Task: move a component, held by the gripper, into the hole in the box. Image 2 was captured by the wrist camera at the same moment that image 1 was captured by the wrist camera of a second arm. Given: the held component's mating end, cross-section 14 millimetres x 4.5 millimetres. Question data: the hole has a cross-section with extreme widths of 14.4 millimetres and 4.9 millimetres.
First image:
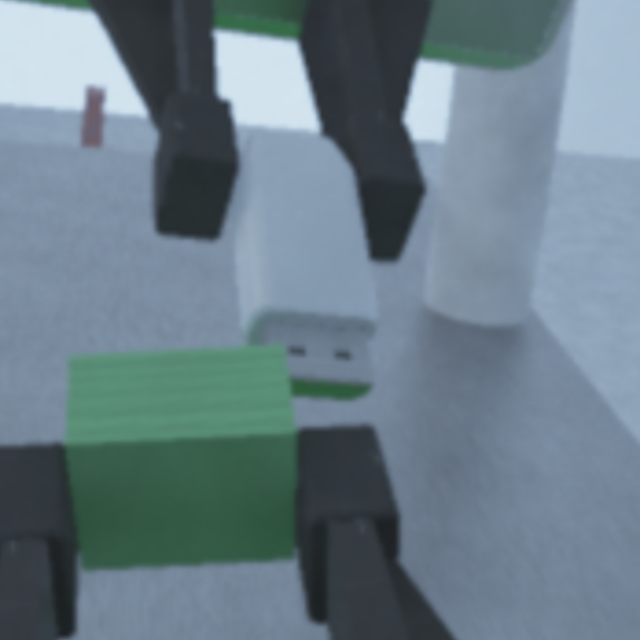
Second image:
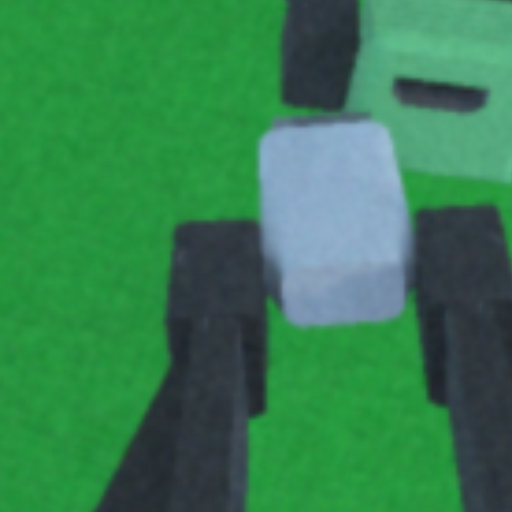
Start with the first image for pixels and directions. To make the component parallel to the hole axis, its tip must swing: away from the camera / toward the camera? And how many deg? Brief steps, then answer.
Tip at (318, 389)
30 mm back along its center line: (296, 219)
If it were straight, that would be at (295, 242)
The difference has a component of 24.5 px toward the camera
At about 5.19 px/mm, that's 24.5 / 5.19 = 4.7 mm
Its back end leans asin(4.7 / 30) = 9° that way, so its tip points away from the camera
Answer: 9° toward

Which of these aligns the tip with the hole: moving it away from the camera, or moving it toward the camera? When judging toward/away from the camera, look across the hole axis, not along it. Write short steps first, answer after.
The first image: tip at (318, 389), hole at (192, 386)
The second image: tip at (322, 128), hole at (439, 96)
Let g be the gap along the axis, d the offset away from the first image's camera, and s the offset to the right in the first image
s ≈ 16.1 mm
In the first image it looks -1.3 mm out along the axis: 0.72 g - 0.69 d + 0.05 s = -1.3
In the second image it looks 1.3 mm out along the axis: 0.55 g + 0.75 d - 0.37 s = 1.3
Solving: g = 3.7 mm, d = 6.9 mm
Answer: toward

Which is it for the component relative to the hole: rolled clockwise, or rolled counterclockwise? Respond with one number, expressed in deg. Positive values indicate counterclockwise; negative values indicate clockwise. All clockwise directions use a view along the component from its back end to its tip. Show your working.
Across its tip, its midline runs from (267, 385) to (370, 394)
Matched to the hole, that would run from (265, 392) to (372, 387)
So it's rolled about 13° counterclockwise
Answer: +13

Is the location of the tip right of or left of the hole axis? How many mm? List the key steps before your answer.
Tip at (318, 389), hole at (192, 386)
Gap along the axis ≈ 3.7 mm
Pushed straight in, it lands at (322, 411)
Its miss has a component of 126.2 px right
Scale that way ≈ 7.86 px/mm
Offset = 126.2 / 7.86 = 16.1 mm
Answer: 16.1 mm right

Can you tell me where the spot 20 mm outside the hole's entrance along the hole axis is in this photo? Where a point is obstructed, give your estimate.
(186, 280)

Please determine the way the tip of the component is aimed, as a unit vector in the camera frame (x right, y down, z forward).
[0.04, 0.73, -0.68]

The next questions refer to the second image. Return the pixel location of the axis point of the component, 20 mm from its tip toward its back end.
(330, 194)

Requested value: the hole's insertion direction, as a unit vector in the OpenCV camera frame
[-0.03, -0.47, 0.88]

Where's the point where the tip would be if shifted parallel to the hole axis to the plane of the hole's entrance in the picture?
(321, 113)

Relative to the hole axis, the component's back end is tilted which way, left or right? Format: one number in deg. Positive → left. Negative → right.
-3
